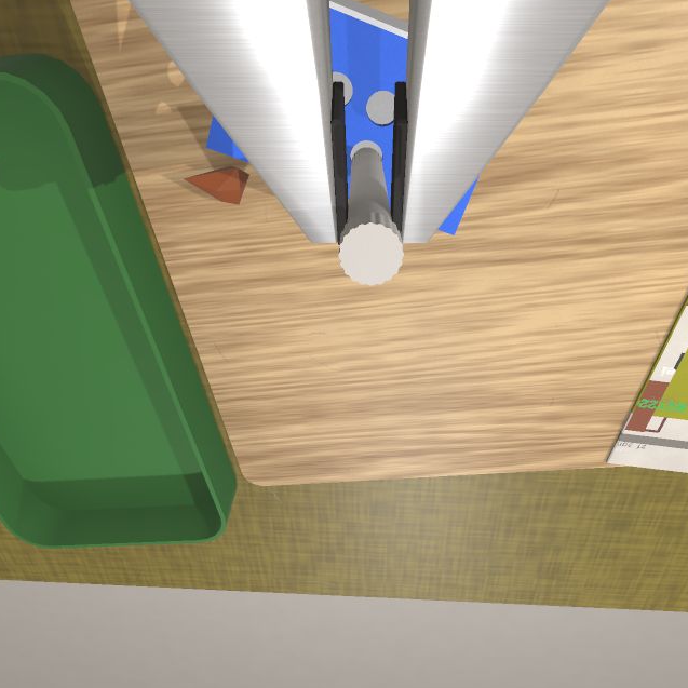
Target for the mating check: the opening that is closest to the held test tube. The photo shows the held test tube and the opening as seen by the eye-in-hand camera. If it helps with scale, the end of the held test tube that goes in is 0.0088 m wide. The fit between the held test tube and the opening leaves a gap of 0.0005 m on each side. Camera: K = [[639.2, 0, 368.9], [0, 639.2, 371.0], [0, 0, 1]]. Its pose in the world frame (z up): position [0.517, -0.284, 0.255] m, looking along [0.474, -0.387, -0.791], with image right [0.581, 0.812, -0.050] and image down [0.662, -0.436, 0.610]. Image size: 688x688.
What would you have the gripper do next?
It's lined up and straight, so slide it straight in.

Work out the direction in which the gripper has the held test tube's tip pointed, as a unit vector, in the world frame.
[0.10, -0.15, -0.98]

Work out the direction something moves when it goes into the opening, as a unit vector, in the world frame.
[0.10, -0.15, -0.98]

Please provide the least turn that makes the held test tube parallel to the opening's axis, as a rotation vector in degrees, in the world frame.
[0, 0, 0]
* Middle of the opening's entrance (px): x=366, y=157
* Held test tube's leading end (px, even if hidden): x=366, y=162
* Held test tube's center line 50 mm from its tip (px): x=368, y=203
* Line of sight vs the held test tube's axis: 10°

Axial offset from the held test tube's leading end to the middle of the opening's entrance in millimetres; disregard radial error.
Can't tell exactly from nearly end-on: roughly 3 to 24 mm. A look from the side would settle it.
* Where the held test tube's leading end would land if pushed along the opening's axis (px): x=366, y=158
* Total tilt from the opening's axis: 0°
